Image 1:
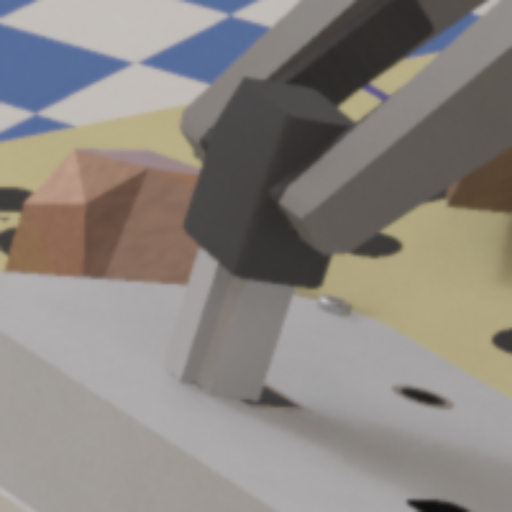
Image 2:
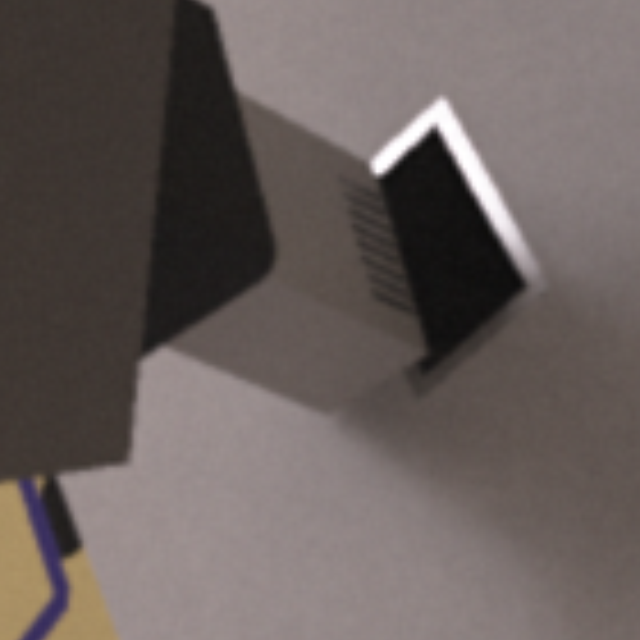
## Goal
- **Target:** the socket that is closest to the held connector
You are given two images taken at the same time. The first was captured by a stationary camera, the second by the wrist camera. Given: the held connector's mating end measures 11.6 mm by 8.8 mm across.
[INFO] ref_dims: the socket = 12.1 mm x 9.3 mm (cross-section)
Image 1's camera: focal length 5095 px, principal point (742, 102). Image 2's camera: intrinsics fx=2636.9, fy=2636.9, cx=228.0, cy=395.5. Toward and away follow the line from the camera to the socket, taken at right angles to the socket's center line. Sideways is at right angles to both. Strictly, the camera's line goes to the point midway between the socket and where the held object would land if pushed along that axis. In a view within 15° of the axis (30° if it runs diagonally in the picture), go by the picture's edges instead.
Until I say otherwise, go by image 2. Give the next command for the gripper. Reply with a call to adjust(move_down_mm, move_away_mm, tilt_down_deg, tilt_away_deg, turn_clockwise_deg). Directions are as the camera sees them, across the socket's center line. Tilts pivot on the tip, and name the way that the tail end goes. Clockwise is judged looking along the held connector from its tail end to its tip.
adjust(-3.8, -3.0, -1, 2, -11)
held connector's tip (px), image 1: (211, 379)
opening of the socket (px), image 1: (247, 387)
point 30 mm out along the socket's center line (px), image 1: (320, 145)
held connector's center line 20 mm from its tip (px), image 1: (263, 220)
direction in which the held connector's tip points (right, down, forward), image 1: [-0.32, 0.93, 0.21]
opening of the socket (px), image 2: (430, 247)
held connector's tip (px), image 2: (353, 290)
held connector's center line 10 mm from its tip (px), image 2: (227, 229)
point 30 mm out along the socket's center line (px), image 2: (6, 7)
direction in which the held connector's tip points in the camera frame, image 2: [0.64, 0.27, 0.72]
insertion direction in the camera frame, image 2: [0.65, 0.30, 0.70]
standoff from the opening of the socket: 0.0004 m
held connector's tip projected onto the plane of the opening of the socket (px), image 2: (357, 293)
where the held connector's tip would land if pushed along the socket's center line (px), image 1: (211, 382)
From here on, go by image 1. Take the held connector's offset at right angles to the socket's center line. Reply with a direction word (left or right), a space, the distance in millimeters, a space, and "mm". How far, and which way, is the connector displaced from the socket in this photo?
left 4.2 mm
